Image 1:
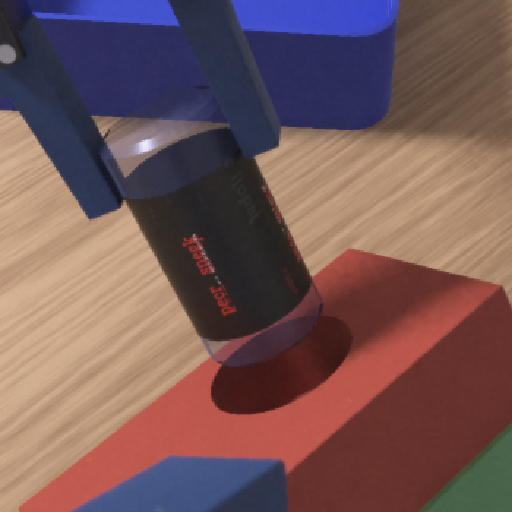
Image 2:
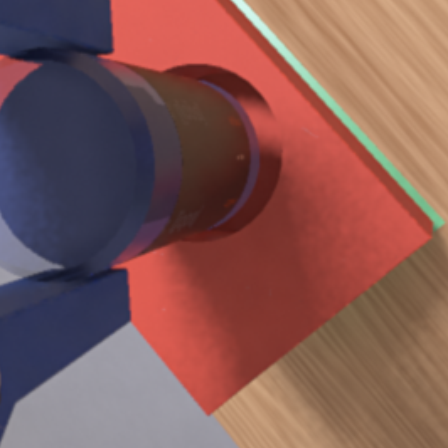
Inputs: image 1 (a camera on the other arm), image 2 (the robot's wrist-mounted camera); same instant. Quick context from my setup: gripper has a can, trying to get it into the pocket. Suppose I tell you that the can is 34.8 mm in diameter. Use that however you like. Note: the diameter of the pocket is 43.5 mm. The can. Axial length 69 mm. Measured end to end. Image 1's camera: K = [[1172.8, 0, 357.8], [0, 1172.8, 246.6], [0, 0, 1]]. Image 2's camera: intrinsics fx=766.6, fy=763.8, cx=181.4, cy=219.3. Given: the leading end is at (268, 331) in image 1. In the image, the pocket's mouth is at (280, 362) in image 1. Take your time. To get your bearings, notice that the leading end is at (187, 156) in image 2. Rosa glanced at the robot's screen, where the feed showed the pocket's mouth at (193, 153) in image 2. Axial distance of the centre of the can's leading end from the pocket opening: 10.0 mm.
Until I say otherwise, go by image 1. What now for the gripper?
It's lined up and straight, so push it straight in.

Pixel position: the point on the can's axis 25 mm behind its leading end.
(230, 258)

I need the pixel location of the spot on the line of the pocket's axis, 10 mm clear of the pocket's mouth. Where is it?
(266, 335)

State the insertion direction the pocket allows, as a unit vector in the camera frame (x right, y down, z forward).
[0.38, 0.82, 0.44]

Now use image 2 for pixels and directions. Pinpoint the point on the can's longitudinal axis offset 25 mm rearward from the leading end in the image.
(148, 159)

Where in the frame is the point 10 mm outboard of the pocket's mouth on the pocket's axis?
(180, 154)

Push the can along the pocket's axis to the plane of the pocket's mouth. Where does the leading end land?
(200, 155)

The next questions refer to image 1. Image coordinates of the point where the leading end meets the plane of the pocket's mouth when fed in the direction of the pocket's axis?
(282, 359)
